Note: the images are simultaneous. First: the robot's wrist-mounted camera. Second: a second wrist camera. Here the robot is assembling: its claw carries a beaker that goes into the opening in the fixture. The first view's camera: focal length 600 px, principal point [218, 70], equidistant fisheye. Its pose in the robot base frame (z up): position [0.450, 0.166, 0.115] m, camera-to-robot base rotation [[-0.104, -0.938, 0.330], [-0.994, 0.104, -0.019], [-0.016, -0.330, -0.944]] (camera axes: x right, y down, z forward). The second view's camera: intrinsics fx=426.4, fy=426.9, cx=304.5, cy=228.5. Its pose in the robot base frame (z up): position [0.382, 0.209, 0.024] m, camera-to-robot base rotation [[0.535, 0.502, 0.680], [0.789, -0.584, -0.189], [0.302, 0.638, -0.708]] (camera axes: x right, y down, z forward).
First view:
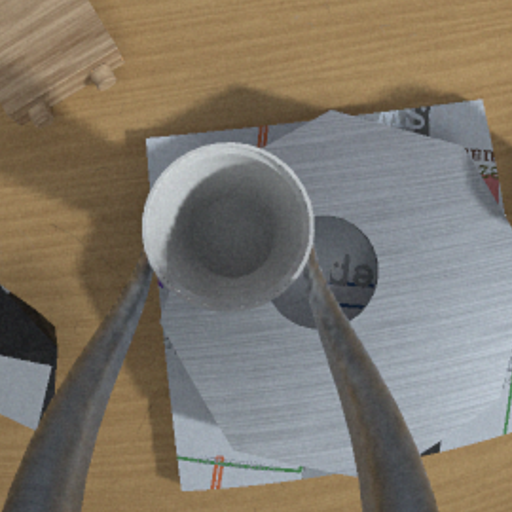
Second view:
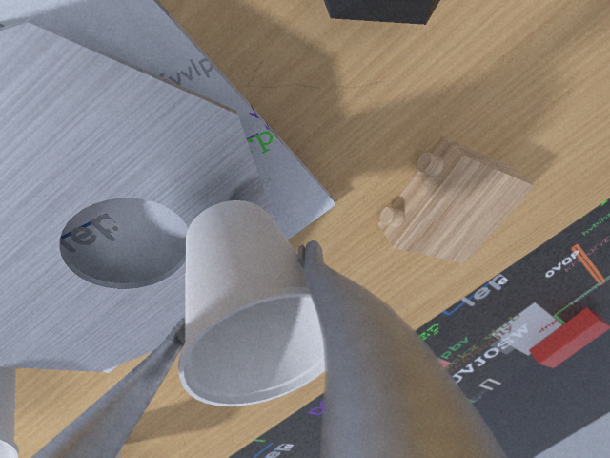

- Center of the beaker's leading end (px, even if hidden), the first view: [232, 237]
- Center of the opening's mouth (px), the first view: [322, 272]
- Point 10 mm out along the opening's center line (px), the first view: [326, 272]
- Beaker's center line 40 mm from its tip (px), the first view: [228, 228]
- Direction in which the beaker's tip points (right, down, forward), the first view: [0.05, 0.33, 0.94]
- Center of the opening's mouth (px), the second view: [128, 247]
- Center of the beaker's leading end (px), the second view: [230, 236]
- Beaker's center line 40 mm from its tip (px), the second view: [264, 339]
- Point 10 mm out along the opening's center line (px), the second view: [129, 269]
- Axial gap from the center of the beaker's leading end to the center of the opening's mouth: 8.7 mm
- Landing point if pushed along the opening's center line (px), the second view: [225, 219]
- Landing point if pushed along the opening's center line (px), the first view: [232, 239]

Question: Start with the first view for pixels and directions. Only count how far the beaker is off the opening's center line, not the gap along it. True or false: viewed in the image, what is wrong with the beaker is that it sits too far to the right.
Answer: False

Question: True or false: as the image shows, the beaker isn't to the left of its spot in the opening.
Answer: False

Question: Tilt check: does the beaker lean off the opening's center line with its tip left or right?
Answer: Right

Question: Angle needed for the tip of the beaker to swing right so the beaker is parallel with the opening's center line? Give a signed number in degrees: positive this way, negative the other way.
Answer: -2

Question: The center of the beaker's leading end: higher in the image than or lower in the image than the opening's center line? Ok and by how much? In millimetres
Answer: Higher, 11.6 mm

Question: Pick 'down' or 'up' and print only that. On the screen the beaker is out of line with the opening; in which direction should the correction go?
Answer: down

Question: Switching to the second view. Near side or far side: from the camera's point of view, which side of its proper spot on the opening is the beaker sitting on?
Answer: Near side
